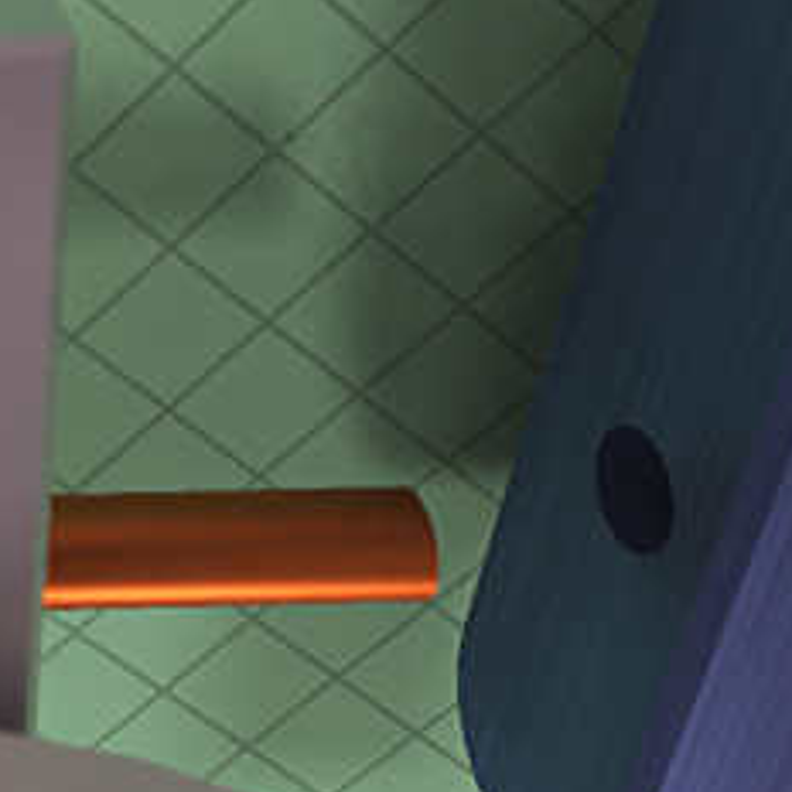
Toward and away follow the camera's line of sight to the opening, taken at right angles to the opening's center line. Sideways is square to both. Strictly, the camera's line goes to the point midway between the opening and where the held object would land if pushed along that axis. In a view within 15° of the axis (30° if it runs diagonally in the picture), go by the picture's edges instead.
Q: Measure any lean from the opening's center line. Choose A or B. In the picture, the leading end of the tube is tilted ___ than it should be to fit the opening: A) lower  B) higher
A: B
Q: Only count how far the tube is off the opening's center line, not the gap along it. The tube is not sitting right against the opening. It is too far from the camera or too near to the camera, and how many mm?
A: Too far from the camera, by 10.2 mm.
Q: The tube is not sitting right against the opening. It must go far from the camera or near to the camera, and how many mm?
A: Near to the camera, by 10.2 mm.
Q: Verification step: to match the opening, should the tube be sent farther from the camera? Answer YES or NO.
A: NO
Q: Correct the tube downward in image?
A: No
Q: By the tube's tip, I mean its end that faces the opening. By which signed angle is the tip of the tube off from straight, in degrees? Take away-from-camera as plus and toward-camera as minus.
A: -2.8°
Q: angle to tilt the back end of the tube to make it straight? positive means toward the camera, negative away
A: +2.8°
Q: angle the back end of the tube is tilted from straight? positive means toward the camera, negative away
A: -2.8°
